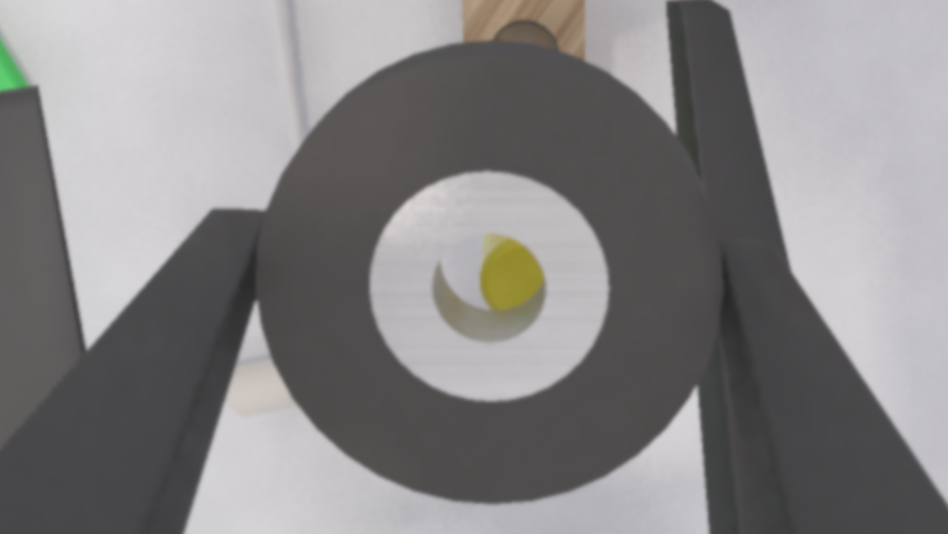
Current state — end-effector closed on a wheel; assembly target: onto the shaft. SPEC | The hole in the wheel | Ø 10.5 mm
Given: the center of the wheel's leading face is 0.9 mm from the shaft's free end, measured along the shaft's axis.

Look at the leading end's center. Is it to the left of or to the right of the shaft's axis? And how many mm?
3 mm left
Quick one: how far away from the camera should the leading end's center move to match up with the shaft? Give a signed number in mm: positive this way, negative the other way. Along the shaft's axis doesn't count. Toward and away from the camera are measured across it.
3
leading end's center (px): (494, 258)
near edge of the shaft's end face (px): (526, 246)
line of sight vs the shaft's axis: 16.3°
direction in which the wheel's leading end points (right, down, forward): [0.00, -0.28, 0.96]
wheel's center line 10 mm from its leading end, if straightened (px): (493, 287)
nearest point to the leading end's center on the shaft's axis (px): (525, 285)
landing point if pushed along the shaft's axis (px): (495, 256)
